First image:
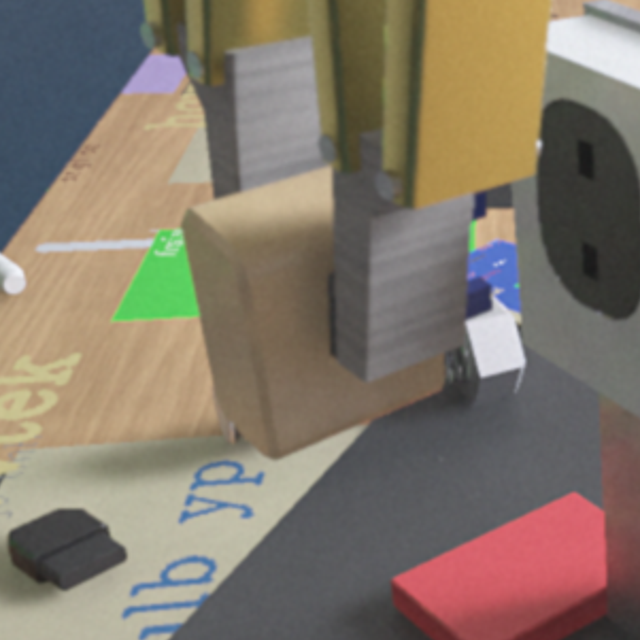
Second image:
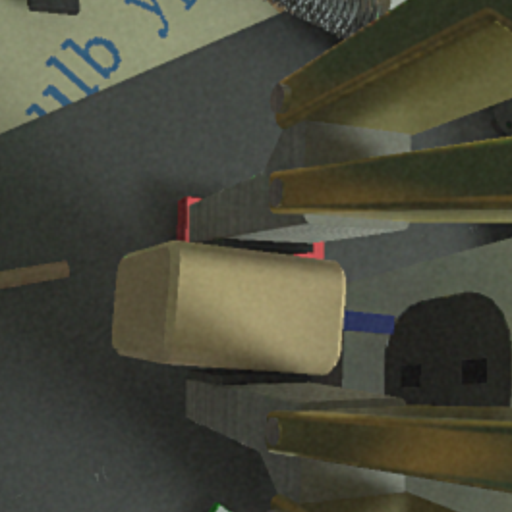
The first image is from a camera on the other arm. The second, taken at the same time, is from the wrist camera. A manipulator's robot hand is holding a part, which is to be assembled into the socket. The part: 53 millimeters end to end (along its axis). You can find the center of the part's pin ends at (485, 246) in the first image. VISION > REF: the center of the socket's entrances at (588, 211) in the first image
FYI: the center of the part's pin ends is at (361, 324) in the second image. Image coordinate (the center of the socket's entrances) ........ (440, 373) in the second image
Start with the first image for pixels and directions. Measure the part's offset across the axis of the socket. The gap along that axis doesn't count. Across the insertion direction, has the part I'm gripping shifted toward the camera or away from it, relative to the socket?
It has shifted away from the camera.

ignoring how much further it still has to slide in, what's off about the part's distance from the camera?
it's too far

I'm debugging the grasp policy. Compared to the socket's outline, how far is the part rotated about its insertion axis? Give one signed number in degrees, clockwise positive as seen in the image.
7°

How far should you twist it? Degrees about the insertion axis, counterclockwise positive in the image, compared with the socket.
+7

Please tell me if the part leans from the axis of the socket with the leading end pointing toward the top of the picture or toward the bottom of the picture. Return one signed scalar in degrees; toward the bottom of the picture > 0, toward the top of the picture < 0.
-3

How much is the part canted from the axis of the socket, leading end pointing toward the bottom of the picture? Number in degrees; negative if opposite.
-3

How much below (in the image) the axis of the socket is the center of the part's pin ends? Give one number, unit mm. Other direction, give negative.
+1

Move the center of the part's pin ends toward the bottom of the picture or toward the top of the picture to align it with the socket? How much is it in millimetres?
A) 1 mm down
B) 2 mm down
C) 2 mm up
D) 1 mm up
D
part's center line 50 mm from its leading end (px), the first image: (239, 336)
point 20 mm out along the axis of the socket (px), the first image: (501, 237)
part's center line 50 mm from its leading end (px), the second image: (149, 303)
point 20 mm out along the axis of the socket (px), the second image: (366, 367)
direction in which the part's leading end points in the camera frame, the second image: [0.93, 0.08, 0.35]
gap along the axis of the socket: 17 mm
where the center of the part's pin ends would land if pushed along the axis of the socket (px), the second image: (423, 331)
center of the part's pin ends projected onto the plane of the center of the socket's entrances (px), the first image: (558, 224)

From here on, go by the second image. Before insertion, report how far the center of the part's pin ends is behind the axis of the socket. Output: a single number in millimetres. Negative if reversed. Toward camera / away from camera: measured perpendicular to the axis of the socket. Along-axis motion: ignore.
+8
